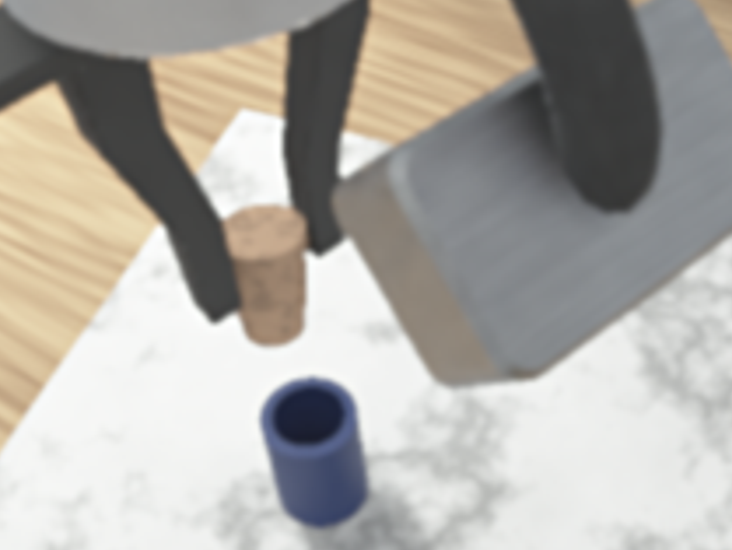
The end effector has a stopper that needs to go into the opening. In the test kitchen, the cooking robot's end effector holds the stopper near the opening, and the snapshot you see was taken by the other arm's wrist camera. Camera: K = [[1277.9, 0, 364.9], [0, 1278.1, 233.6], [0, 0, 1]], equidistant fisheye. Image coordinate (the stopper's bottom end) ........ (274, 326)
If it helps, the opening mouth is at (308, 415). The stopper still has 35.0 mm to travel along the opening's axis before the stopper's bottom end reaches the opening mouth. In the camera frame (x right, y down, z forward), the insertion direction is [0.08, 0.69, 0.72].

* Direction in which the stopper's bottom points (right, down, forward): [0.07, 0.78, 0.63]
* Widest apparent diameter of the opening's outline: 76 px
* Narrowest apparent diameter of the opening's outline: 61 px
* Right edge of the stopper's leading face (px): (306, 320)
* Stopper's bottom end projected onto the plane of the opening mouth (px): (292, 411)
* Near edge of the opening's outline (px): (314, 446)

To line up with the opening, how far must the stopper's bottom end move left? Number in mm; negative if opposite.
-4

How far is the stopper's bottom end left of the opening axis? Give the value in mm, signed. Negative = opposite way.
+4
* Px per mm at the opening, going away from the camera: 3.1
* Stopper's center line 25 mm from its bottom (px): (262, 245)

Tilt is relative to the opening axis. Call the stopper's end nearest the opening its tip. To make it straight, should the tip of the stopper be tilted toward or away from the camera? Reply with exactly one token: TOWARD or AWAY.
AWAY

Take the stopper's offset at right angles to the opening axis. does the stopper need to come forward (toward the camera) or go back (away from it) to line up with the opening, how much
forward, 2 mm

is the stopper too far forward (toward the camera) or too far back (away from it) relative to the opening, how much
too far back, 2 mm
